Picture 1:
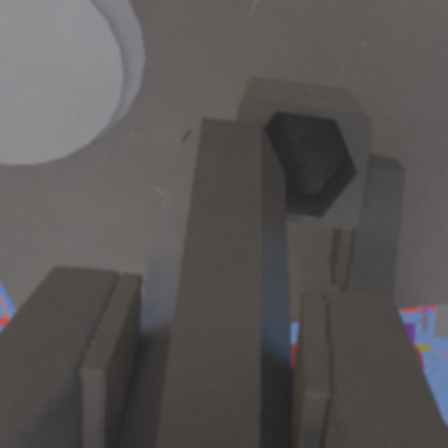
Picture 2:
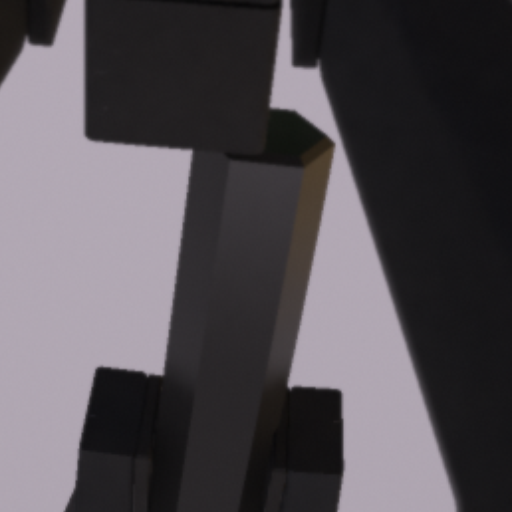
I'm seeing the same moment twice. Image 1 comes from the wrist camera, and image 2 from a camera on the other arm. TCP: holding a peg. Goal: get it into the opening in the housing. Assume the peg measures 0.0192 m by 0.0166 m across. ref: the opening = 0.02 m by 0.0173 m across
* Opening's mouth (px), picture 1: (299, 165)
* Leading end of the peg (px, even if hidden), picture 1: (227, 163)
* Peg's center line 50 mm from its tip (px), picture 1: (213, 335)
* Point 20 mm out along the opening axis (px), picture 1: (302, 187)
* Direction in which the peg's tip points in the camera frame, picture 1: [0.05, -0.62, 0.78]
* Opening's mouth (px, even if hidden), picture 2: (179, 98)
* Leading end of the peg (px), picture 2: (267, 128)
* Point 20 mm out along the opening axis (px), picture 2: (172, 204)
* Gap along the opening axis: 3.5 mm
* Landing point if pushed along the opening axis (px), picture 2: (269, 109)
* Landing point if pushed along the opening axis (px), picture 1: (228, 160)
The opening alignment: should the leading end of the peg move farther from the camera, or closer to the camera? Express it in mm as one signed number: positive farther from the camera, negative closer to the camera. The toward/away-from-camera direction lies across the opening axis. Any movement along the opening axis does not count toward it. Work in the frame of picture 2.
+0.5
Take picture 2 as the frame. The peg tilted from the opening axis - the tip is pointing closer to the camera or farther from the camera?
Farther
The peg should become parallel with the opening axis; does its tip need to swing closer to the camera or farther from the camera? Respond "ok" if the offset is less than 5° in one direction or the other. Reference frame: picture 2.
Closer
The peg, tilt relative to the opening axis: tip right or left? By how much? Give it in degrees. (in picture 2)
Right, 2°
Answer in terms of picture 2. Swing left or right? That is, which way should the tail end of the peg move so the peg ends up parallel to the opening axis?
Right
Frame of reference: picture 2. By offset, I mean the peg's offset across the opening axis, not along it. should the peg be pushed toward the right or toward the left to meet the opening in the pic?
toward the left
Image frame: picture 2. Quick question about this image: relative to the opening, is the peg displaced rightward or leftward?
It's displaced rightward.
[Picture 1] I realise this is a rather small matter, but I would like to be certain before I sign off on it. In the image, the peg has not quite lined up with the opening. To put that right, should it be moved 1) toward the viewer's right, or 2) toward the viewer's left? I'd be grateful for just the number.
1
